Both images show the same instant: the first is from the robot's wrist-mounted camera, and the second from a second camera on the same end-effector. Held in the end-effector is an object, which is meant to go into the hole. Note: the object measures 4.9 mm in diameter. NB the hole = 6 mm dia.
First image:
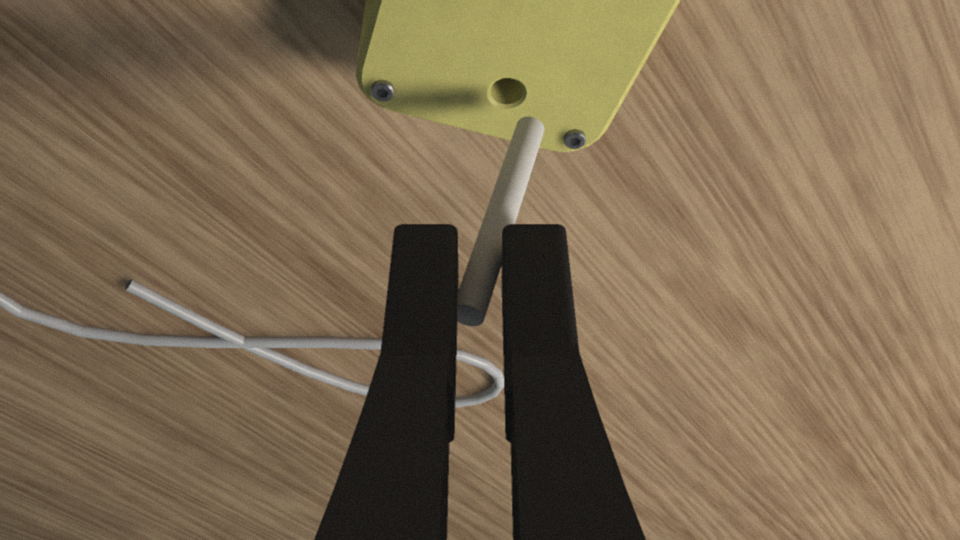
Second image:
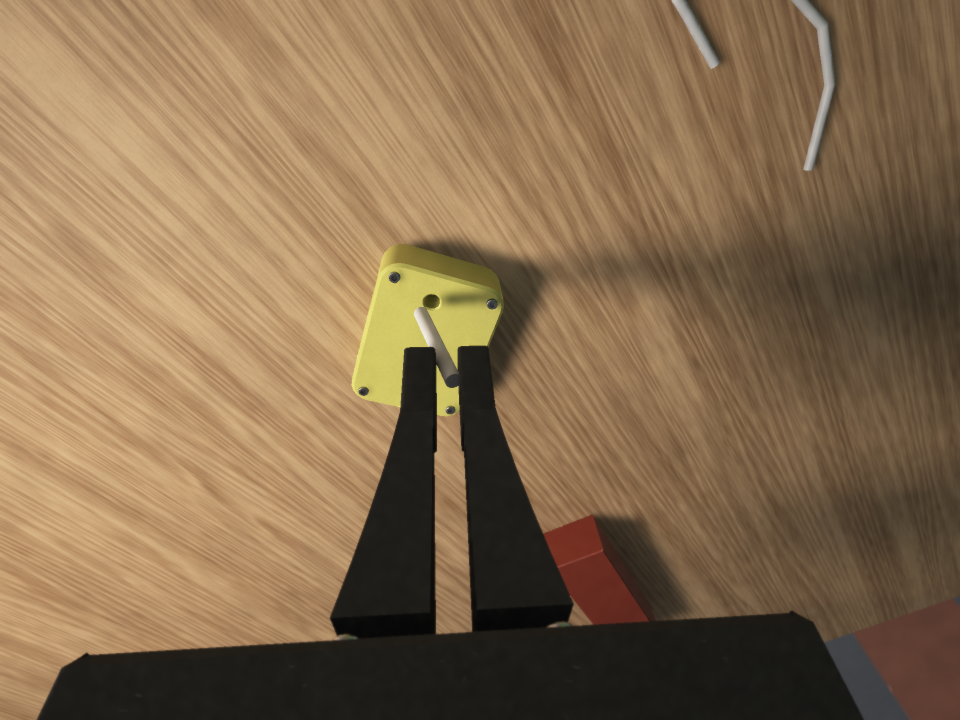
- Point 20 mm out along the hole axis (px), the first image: [509, 170]
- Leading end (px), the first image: [530, 127]
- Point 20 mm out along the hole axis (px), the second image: [431, 330]
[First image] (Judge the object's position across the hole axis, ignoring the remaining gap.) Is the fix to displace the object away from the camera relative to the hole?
No
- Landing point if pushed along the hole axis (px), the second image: [421, 301]
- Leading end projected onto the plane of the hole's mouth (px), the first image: [528, 95]
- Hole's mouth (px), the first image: [506, 93]
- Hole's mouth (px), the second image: [432, 302]
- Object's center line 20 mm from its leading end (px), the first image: [503, 208]
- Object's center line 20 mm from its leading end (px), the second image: [434, 341]
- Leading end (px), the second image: [420, 313]
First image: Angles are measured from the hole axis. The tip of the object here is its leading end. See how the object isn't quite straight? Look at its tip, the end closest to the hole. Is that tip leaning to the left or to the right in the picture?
Right
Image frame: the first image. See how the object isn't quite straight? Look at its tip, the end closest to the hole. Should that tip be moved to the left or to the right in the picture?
Left
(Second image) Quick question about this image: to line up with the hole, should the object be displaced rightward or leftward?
It should be displaced rightward.
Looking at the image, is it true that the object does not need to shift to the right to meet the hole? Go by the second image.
No
